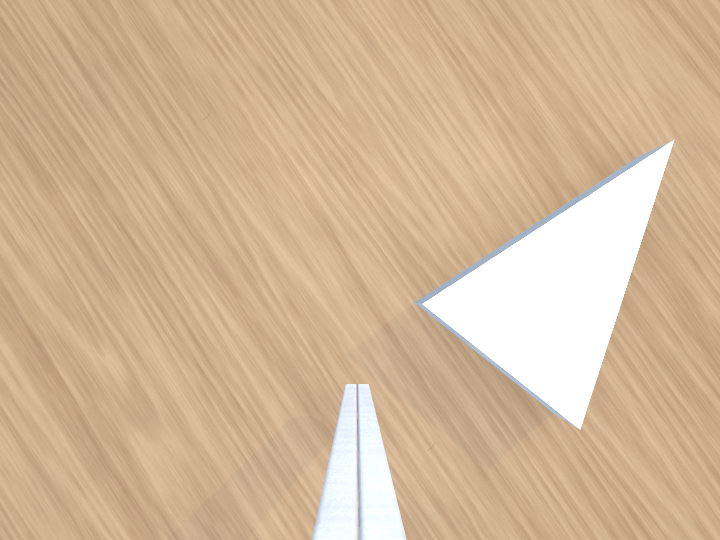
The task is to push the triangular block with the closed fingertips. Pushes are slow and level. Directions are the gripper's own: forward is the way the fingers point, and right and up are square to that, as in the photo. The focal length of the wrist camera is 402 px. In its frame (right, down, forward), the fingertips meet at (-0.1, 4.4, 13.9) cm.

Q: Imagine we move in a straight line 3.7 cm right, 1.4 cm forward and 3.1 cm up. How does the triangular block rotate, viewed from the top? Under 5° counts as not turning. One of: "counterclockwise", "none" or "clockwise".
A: clockwise

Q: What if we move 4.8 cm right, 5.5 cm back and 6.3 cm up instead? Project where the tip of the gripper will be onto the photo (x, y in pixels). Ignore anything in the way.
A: (649, 291)

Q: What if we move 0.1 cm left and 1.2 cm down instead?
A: (355, 426)

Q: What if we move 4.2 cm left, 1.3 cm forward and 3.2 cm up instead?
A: (234, 300)
